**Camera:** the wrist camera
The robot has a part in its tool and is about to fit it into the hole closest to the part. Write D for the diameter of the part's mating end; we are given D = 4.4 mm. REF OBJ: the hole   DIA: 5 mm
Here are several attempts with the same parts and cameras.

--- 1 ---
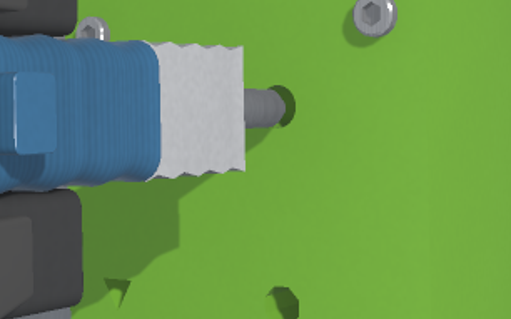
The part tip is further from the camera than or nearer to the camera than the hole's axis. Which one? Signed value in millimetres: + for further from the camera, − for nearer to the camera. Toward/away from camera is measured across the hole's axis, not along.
-0.1
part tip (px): (277, 108)
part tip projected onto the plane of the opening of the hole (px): (278, 108)
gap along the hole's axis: 0.2 mm

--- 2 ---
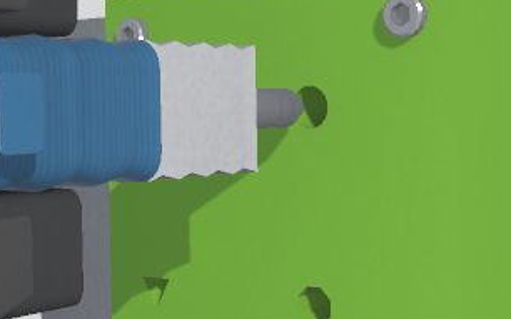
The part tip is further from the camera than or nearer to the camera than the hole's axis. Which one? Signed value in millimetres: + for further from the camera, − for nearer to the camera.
0.0
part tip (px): (296, 107)
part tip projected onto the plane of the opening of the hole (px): (309, 107)
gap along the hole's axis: 2.7 mm

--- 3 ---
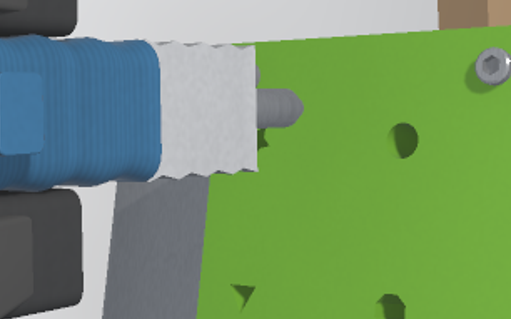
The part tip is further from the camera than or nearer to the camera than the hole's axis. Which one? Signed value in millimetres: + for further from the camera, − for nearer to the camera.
-3.3
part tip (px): (296, 107)
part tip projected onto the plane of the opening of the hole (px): (423, 145)
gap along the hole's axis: 30.0 mm

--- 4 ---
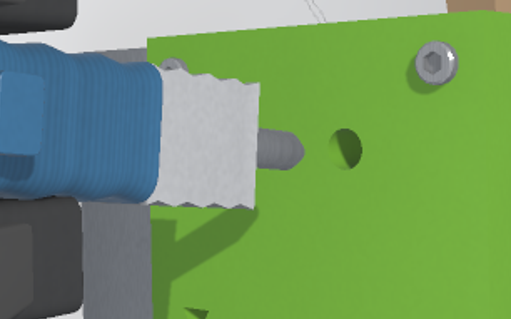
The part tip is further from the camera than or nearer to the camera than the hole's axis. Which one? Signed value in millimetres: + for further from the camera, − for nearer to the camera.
0.1
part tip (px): (297, 152)
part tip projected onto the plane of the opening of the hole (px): (344, 148)
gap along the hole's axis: 9.2 mm

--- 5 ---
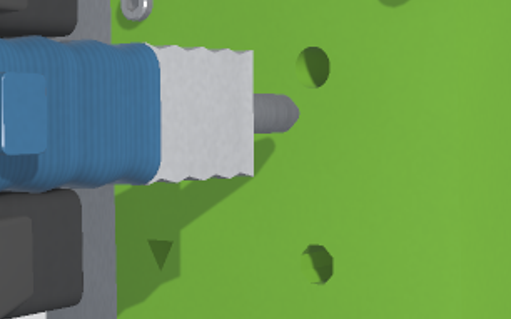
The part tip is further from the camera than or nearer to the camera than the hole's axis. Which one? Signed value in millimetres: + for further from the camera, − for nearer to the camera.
-0.2
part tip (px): (291, 113)
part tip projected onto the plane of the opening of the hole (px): (313, 112)
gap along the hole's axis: 4.4 mm

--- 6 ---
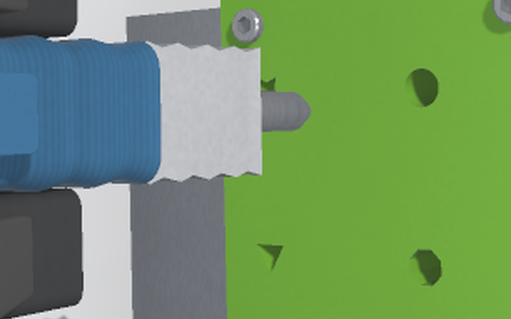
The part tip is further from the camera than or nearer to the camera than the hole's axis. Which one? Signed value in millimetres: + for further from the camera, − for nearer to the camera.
1.9
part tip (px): (303, 111)
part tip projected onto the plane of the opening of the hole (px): (408, 108)
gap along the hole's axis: 23.4 mm
